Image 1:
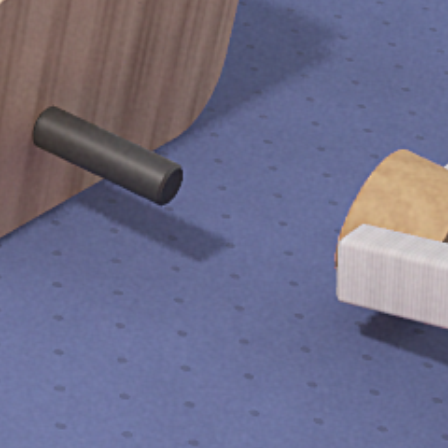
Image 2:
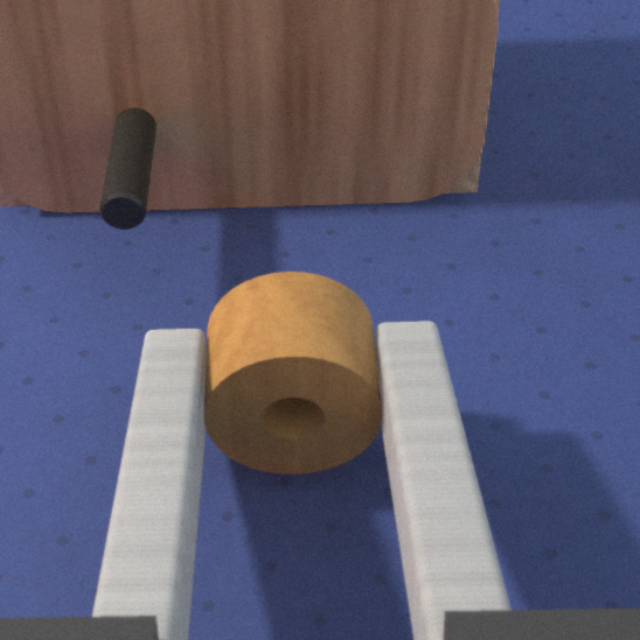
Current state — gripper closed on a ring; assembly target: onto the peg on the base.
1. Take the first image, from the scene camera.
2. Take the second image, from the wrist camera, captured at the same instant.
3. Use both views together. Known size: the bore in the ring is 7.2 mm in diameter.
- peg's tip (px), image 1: x=172, y=186
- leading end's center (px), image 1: x=372, y=213
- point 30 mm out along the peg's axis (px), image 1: x=357, y=274
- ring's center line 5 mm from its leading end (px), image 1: x=402, y=228
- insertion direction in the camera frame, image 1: [-0.79, -0.45, 0.43]
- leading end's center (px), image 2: x=289, y=331
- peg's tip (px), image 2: x=122, y=213
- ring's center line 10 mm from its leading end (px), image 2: x=291, y=392
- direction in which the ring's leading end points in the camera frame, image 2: [0.02, -0.68, 0.73]
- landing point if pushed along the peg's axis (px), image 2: x=286, y=227
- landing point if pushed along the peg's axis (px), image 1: x=249, y=157
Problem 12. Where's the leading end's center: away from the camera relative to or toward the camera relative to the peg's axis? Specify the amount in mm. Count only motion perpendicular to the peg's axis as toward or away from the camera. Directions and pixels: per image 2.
away, 1 mm
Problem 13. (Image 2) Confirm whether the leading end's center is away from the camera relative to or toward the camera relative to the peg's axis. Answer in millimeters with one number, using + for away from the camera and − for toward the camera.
1
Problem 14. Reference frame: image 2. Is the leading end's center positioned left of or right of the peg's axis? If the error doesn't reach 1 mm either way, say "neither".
right
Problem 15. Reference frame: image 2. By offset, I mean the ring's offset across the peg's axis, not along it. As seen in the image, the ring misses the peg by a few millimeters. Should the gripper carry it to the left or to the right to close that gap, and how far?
To the left, 22 mm
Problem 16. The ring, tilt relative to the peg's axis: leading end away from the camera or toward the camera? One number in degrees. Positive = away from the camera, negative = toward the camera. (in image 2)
-1.5
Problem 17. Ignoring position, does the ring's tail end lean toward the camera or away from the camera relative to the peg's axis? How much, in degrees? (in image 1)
away, 0.8 degrees
